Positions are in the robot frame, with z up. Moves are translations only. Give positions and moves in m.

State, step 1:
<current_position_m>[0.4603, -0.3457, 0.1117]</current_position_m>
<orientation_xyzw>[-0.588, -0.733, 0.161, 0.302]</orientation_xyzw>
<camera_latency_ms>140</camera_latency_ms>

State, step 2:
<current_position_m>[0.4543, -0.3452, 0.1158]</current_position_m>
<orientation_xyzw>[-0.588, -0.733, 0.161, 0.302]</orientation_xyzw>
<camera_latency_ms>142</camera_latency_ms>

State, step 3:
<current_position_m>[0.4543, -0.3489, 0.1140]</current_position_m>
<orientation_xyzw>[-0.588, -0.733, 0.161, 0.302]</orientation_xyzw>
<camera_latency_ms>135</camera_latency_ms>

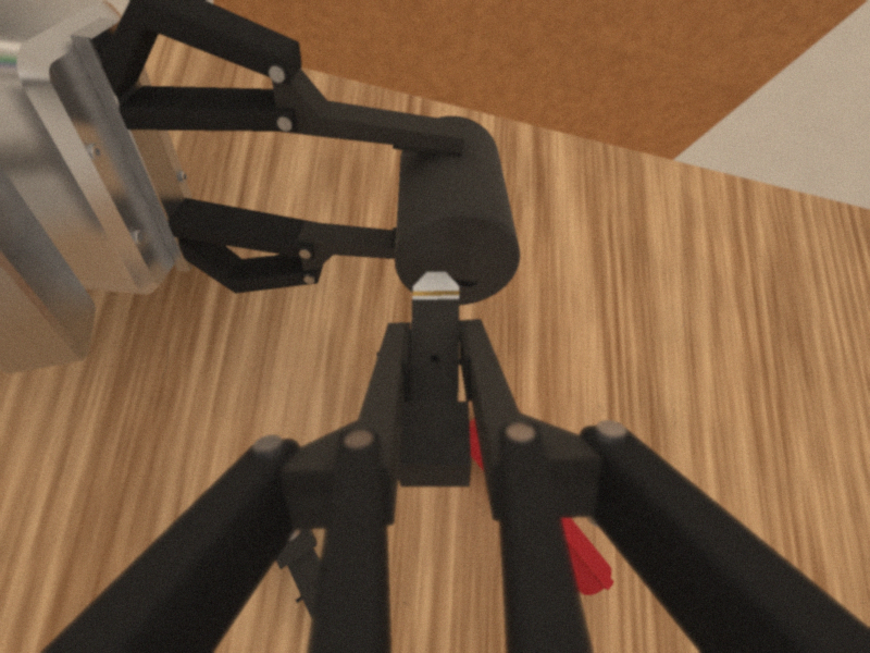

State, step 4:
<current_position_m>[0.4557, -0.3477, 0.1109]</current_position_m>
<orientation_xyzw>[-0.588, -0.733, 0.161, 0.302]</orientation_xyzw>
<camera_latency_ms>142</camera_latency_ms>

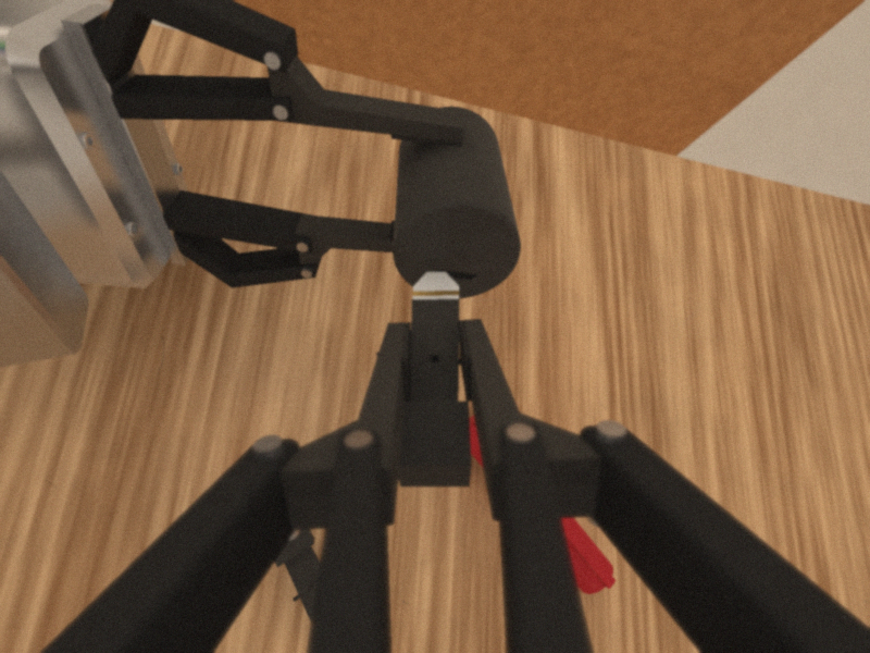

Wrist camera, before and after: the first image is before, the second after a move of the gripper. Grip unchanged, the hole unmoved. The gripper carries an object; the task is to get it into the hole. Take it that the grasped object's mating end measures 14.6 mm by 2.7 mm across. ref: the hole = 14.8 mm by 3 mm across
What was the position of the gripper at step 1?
[0.4603, -0.3457, 0.1117]
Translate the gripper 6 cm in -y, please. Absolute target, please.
[0.4557, -0.4077, 0.1109]
